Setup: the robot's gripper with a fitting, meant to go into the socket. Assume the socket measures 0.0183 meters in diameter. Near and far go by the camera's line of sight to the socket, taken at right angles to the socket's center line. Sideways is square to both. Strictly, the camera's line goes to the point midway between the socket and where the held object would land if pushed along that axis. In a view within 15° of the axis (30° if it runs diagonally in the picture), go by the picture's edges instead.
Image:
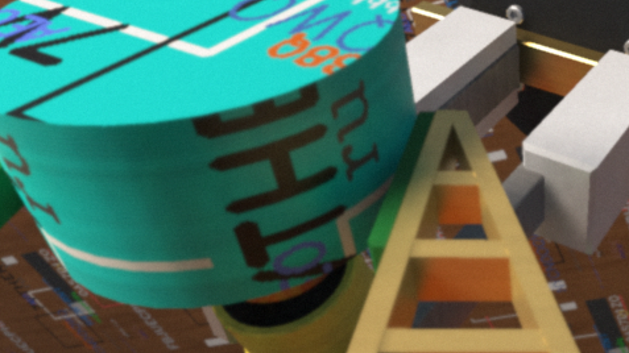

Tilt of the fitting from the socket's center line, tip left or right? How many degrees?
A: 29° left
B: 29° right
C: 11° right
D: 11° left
D
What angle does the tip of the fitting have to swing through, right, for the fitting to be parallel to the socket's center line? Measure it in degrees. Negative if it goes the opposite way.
11
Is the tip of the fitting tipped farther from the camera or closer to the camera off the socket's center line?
closer
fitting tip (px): (280, 262)
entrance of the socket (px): (284, 271)
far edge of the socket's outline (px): (258, 235)
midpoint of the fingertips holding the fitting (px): (254, 125)
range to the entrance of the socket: 12.3 cm
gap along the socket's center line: 2 mm
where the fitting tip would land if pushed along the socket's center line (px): (286, 270)
